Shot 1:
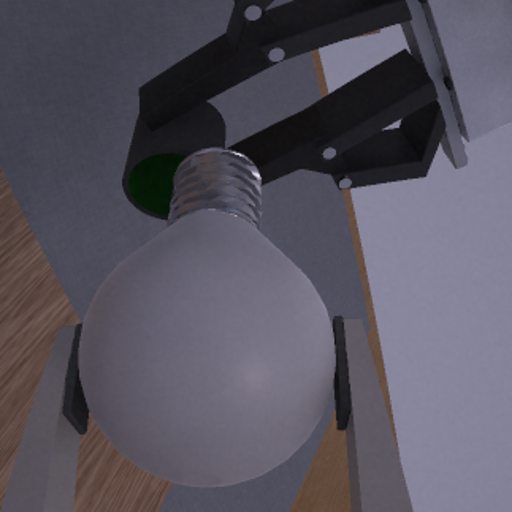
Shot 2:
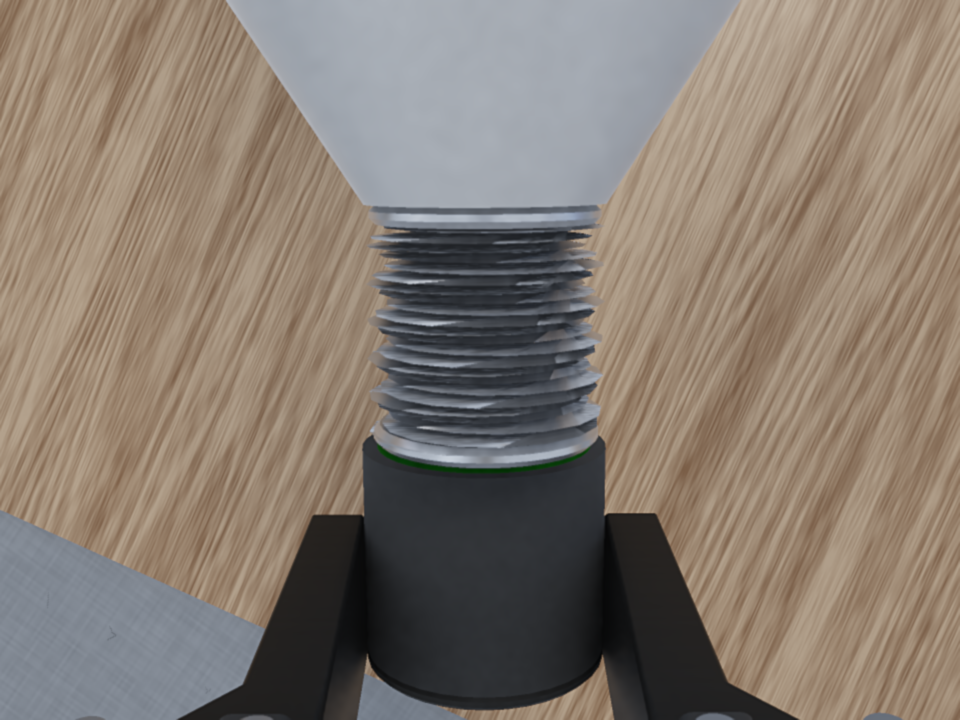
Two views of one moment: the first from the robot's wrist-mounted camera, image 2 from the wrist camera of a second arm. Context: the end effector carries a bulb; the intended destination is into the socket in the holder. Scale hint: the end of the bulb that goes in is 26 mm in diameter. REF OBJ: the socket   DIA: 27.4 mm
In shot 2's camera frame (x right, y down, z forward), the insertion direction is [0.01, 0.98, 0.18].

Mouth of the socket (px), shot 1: (171, 186)
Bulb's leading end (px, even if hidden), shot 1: (217, 178)
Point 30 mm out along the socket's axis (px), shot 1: (161, 261)
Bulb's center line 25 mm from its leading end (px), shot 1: (213, 242)
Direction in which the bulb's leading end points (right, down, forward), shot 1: [-0.03, -0.85, 0.52]
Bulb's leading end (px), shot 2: (485, 438)
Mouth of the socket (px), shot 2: (483, 442)
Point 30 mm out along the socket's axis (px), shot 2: (482, 207)
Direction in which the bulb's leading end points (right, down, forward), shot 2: [0.01, 0.98, 0.18]
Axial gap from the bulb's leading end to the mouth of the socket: 5.0 mm
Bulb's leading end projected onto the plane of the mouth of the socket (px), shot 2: (486, 481)
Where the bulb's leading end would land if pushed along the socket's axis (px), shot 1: (218, 167)

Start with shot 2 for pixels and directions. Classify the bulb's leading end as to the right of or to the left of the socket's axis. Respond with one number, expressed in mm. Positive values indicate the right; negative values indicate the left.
+0.2

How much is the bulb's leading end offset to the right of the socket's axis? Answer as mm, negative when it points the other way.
+0.2

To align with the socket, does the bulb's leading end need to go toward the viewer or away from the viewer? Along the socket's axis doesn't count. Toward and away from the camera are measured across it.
Away

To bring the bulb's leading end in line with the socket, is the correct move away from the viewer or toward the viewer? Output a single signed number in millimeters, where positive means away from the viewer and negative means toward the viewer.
+16.7

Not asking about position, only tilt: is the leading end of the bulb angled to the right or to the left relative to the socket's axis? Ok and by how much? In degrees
0°

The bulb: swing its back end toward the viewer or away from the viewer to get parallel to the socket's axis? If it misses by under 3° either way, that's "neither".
neither
